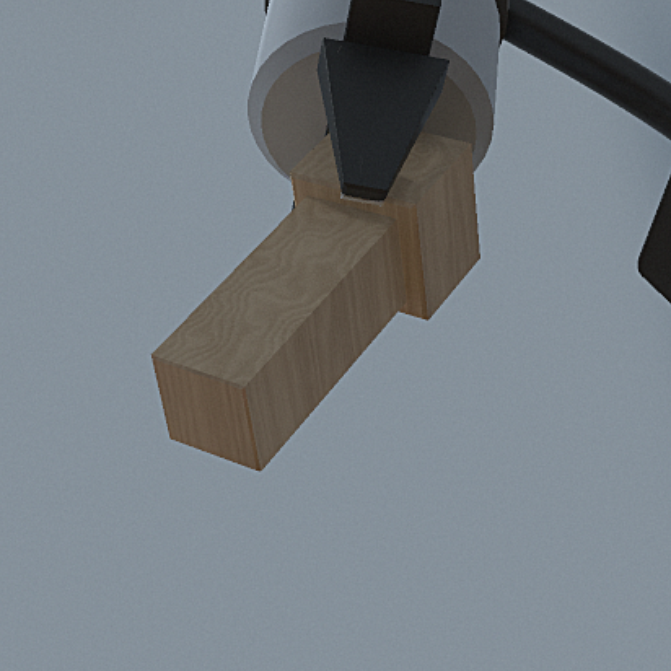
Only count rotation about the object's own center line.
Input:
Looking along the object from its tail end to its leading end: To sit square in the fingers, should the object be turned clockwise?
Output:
No
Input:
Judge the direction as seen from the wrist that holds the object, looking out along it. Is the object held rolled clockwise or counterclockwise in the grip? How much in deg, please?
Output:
Clockwise, 17 deg
